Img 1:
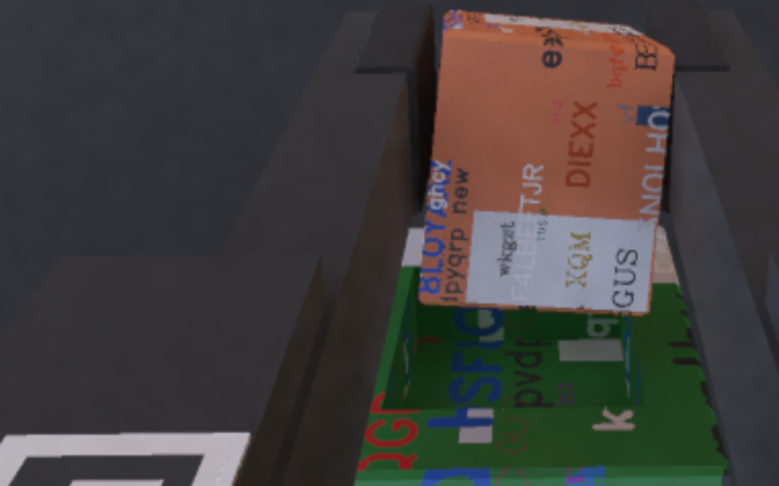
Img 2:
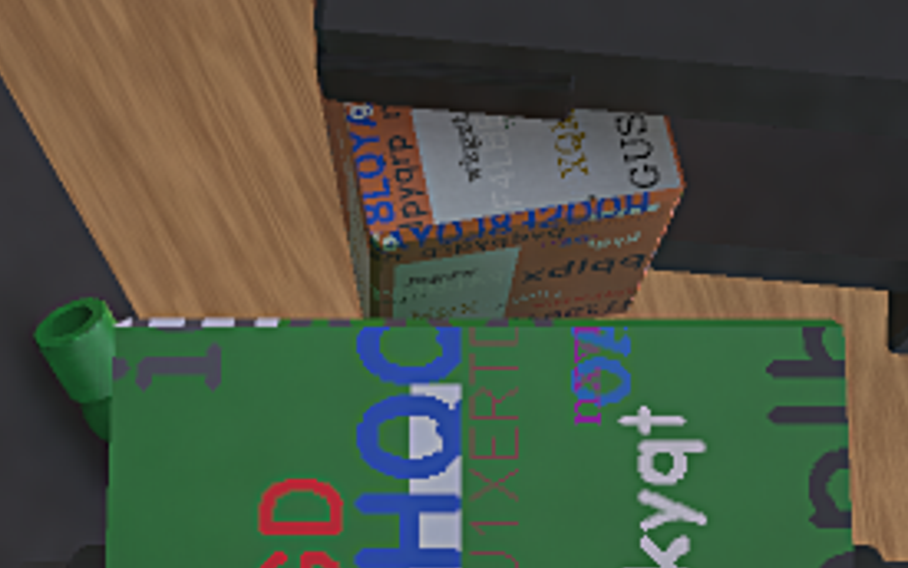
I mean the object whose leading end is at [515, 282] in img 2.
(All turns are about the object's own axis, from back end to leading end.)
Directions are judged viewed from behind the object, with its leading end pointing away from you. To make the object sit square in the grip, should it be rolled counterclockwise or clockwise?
Clockwise
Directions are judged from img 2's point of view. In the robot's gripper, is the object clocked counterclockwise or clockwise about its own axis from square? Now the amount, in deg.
Clockwise, 5°
